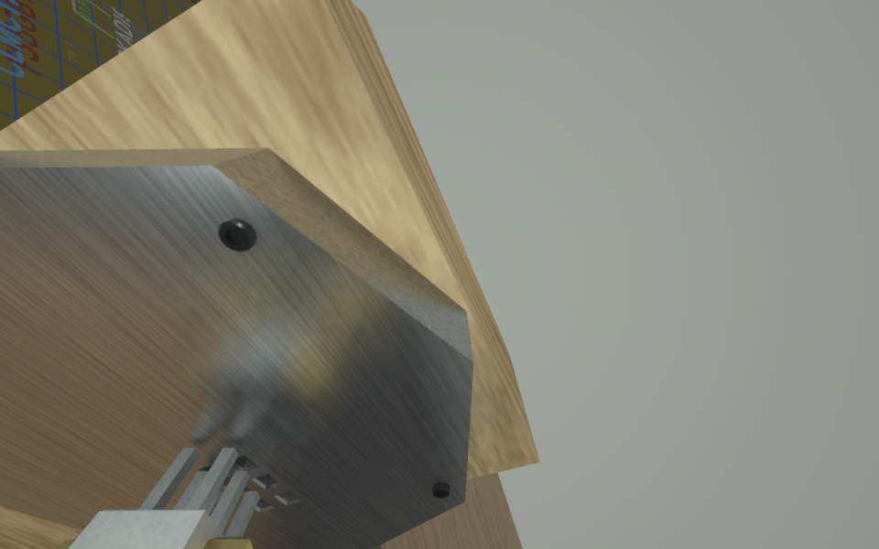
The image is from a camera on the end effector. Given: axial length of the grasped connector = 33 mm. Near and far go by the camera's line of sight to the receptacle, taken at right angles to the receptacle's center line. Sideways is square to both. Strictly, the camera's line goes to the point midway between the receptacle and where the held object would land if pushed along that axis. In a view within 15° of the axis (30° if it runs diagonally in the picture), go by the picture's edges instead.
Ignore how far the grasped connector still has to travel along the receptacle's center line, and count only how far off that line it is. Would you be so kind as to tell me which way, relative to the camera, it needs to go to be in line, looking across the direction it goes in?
Away from the camera
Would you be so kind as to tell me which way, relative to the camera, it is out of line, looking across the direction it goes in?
Toward the camera
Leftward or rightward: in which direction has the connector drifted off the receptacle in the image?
Leftward
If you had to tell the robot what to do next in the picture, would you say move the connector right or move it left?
I'd say move it right.
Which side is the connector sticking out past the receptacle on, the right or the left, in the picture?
left
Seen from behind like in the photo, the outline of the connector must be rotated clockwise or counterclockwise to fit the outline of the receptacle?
counterclockwise
